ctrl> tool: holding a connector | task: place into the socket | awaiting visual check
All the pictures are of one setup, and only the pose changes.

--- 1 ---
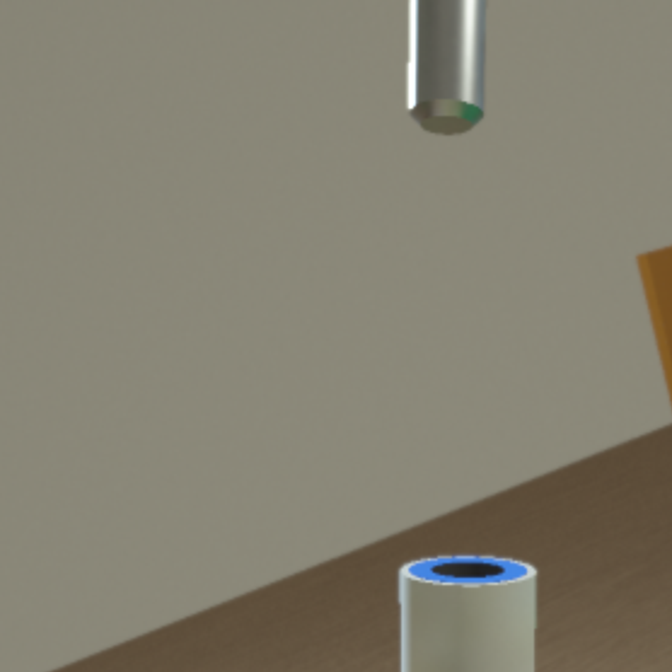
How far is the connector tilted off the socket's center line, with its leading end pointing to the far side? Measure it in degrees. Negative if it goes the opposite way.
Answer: -11.0

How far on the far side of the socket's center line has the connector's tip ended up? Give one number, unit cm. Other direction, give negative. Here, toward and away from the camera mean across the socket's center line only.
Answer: -0.28

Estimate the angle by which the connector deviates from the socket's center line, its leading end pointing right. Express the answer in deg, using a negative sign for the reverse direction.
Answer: -0.9
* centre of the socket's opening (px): (468, 570)
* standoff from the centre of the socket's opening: 3.41 cm

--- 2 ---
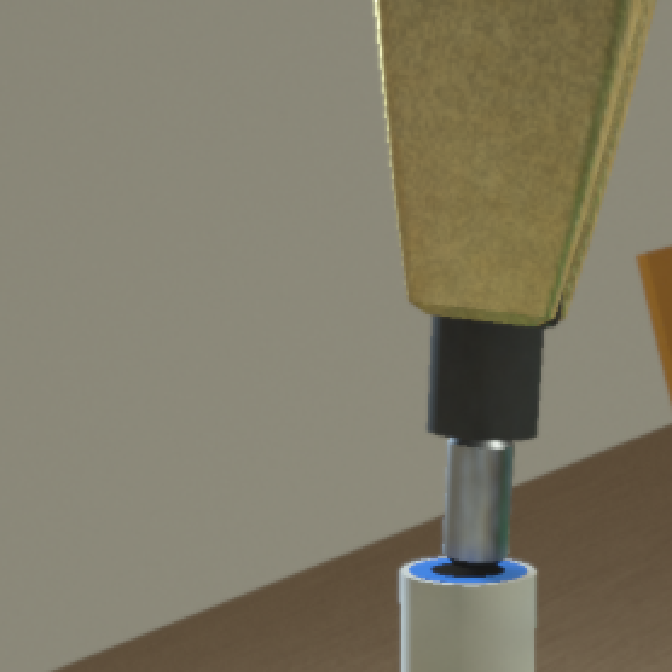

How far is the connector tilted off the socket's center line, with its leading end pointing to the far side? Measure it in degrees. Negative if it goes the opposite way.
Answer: 2.8

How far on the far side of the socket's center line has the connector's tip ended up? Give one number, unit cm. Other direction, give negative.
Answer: 0.15

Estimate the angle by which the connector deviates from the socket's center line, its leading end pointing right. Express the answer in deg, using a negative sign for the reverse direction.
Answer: -2.5
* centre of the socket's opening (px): (468, 570)
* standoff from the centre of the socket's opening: 0.03 cm

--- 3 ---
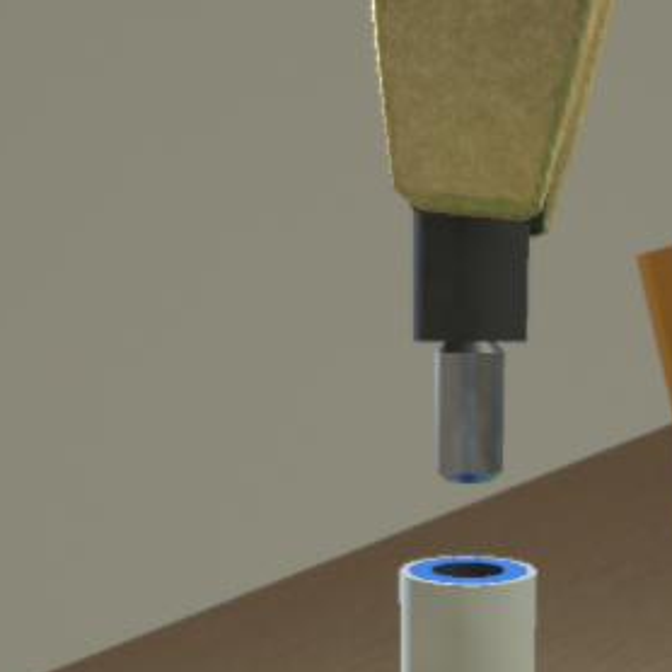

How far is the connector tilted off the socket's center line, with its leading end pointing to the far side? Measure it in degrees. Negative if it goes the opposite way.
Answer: 0.0

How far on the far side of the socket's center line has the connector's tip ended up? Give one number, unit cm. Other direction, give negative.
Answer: 0.00

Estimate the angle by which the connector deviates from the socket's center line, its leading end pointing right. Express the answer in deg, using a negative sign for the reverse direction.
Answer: 0.0
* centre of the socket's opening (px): (468, 570)
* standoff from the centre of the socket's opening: 0.75 cm

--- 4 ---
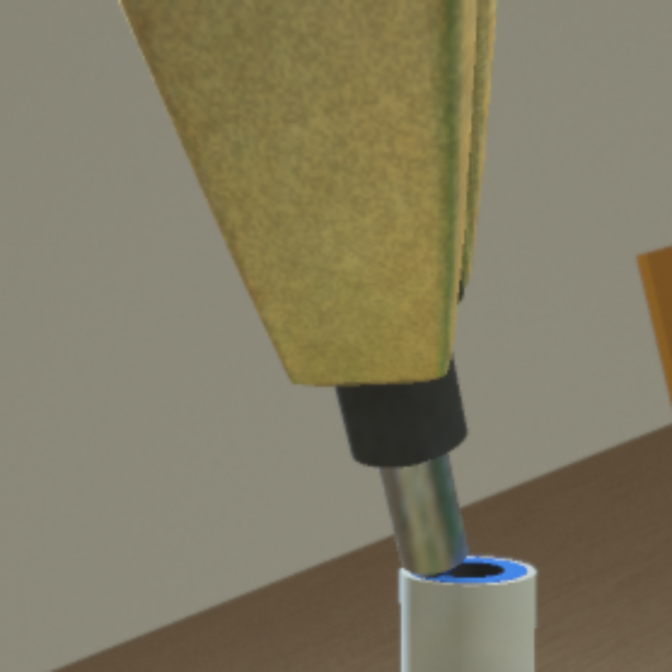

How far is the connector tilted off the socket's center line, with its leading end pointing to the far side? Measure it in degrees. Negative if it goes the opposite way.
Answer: 17.2

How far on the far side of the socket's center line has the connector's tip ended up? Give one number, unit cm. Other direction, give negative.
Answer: -0.21

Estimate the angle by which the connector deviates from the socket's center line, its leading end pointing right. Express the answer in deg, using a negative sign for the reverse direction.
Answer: 10.7
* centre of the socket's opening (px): (468, 570)
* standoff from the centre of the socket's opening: 0.08 cm
